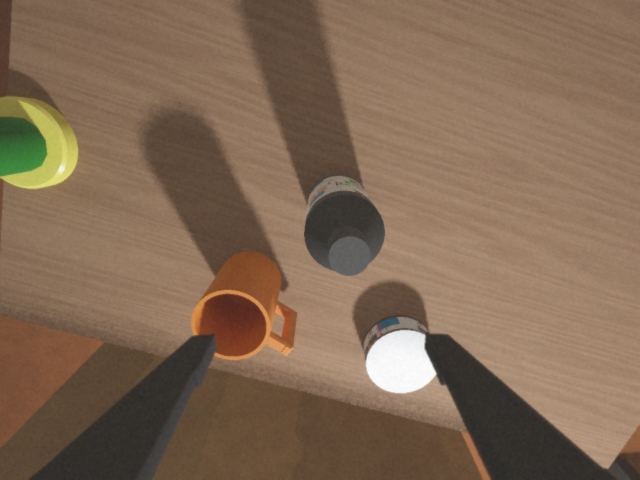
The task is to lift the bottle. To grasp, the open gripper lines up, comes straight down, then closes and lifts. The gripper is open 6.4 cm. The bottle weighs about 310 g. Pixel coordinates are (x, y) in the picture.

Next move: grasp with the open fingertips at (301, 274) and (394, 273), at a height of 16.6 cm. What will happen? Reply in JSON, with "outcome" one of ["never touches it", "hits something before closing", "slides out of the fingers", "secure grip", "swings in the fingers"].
{"outcome": "slides out of the fingers"}
